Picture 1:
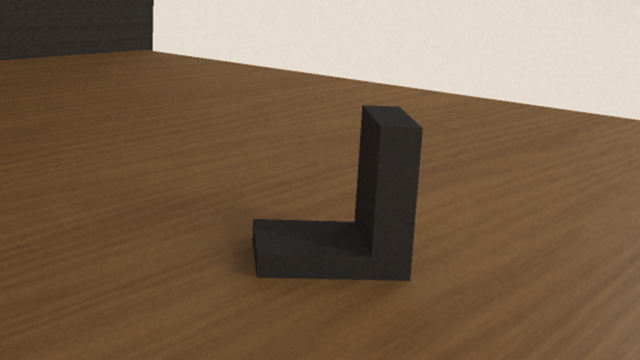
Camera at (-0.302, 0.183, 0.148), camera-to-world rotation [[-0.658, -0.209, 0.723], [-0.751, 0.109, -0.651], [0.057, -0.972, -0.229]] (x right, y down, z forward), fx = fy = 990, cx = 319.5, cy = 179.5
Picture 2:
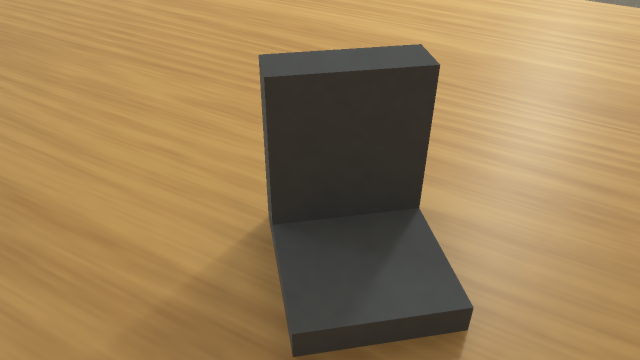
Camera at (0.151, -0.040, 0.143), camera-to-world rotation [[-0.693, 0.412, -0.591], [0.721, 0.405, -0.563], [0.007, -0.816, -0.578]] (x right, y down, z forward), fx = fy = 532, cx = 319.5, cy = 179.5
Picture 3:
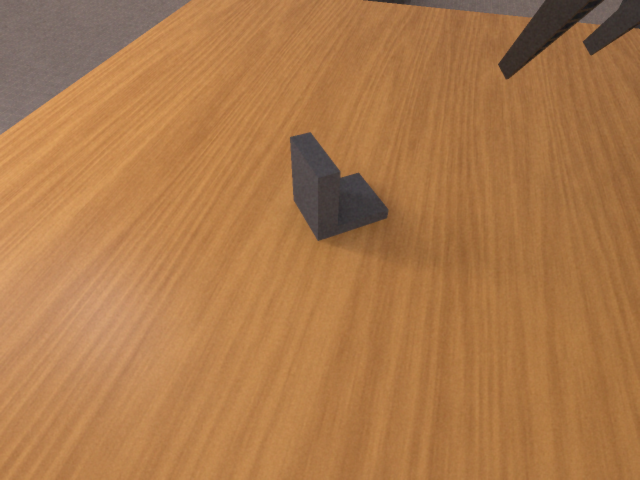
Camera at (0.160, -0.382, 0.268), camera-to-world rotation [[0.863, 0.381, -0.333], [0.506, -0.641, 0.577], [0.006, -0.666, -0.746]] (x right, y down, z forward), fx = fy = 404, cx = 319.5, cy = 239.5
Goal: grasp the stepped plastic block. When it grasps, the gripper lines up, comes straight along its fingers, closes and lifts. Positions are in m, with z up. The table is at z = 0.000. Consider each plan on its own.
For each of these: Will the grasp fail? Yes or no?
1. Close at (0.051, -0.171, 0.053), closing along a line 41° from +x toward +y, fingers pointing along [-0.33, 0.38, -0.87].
Yes
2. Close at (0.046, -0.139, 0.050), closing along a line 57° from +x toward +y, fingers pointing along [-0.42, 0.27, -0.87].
No
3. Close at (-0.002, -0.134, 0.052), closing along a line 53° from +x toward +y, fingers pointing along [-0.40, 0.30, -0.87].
No
